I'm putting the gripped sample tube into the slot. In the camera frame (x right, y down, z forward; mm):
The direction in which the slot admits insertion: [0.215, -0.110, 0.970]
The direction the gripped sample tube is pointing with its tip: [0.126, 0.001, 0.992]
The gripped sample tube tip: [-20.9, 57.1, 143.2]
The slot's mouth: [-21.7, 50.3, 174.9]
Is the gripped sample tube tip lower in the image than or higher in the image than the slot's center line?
Lower
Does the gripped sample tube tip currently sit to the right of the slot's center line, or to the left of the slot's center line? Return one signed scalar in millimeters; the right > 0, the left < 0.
7.7
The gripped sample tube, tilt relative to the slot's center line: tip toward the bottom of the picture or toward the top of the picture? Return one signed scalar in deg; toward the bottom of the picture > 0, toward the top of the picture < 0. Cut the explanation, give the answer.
6
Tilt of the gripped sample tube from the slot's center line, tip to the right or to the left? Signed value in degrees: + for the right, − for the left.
-5
